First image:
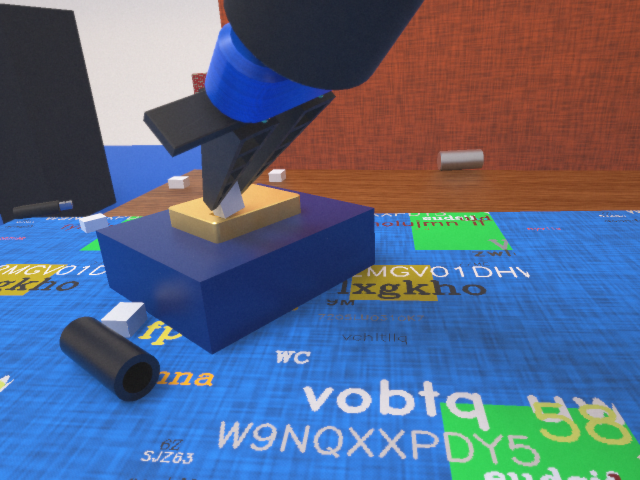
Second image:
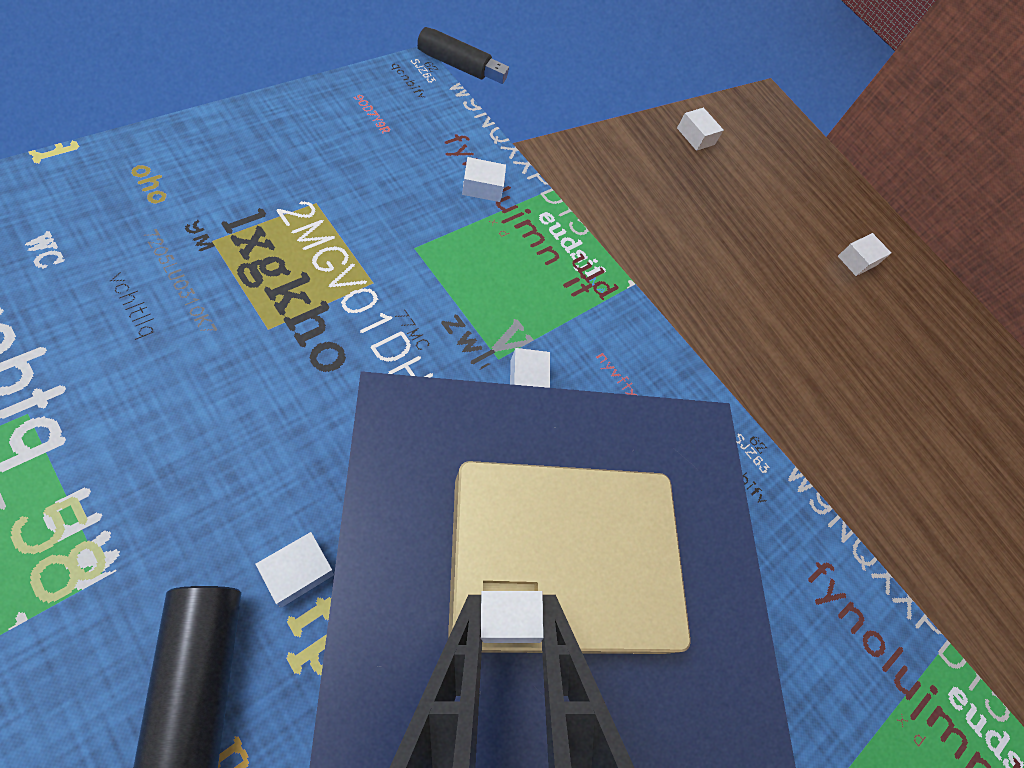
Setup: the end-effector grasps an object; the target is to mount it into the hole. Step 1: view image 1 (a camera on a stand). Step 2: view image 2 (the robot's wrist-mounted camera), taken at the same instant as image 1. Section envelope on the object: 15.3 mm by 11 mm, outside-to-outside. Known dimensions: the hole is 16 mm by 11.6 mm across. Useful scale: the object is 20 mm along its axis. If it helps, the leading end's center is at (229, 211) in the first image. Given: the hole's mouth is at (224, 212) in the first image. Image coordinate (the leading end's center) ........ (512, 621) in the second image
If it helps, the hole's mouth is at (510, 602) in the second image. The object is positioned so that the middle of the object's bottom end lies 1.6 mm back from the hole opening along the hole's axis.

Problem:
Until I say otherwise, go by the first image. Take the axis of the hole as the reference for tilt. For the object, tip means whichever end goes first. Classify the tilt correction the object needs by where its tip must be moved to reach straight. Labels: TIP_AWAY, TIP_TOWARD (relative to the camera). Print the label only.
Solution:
TIP_TOWARD
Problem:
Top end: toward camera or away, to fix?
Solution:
away
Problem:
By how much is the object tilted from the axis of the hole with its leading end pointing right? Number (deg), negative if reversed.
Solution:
9
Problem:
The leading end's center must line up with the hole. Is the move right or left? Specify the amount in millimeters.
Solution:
left, 2.9 mm
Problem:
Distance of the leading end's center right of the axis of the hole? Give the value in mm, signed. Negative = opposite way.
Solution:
2.9
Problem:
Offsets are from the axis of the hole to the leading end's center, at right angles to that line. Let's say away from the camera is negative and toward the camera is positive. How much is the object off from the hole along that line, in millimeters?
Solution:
+4.2 mm
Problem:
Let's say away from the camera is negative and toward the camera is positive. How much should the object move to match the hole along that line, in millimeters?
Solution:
-4.2 mm
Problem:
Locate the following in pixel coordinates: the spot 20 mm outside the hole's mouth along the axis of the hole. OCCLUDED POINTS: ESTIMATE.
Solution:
(220, 180)
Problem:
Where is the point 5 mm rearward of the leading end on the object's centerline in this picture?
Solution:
(227, 203)
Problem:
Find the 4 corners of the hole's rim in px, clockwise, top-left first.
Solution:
(208, 214), (229, 207), (241, 210), (219, 217)
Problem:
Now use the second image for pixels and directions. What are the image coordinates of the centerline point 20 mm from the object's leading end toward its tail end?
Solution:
(512, 614)
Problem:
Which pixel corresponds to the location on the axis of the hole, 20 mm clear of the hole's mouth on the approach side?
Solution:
(525, 592)
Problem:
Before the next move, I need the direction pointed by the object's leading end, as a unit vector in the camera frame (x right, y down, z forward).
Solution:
[0.00, 0.45, 0.89]
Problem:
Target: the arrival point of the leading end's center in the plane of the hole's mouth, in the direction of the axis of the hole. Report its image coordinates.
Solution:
(510, 622)
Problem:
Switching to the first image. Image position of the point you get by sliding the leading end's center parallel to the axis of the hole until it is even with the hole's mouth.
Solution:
(230, 213)
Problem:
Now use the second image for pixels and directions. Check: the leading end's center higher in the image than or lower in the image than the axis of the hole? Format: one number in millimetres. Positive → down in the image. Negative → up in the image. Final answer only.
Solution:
5.1
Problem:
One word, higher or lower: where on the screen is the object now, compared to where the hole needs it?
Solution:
lower
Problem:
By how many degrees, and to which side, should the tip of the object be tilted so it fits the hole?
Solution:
11° to the left
